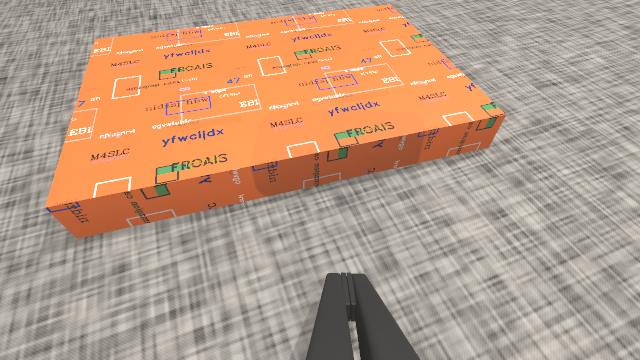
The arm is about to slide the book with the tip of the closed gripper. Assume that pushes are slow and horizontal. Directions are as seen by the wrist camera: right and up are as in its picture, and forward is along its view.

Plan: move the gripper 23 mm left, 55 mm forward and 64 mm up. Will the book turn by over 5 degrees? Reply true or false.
false

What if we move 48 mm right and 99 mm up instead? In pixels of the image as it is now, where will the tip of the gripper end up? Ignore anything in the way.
[476, 9]

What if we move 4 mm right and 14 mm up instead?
[355, 241]

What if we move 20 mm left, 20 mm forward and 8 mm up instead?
[294, 246]

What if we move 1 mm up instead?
[345, 276]
